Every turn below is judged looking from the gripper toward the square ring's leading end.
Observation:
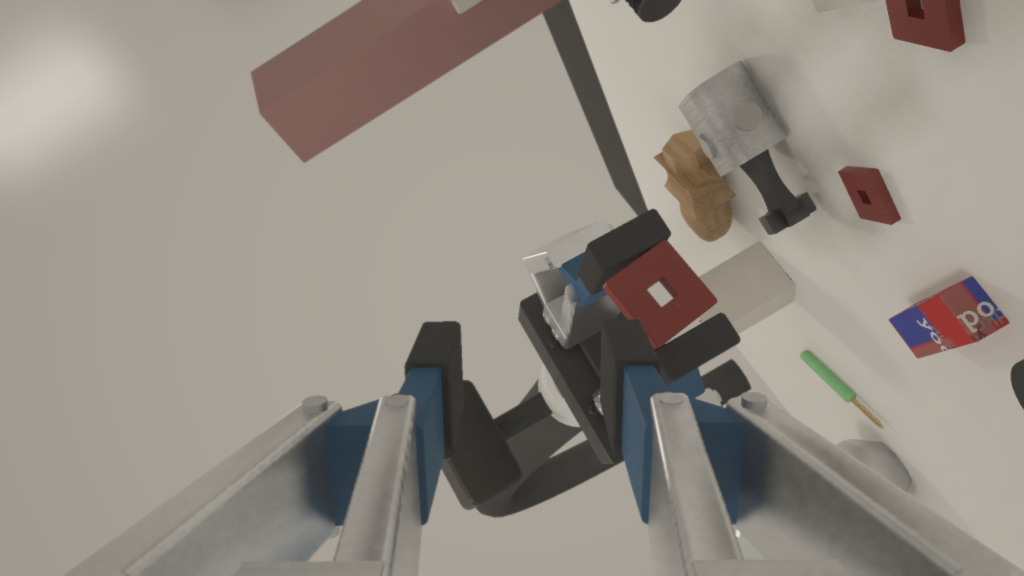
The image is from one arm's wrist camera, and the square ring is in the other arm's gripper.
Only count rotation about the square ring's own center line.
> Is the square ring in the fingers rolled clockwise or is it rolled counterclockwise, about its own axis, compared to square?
Clockwise
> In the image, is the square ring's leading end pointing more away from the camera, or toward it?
Toward
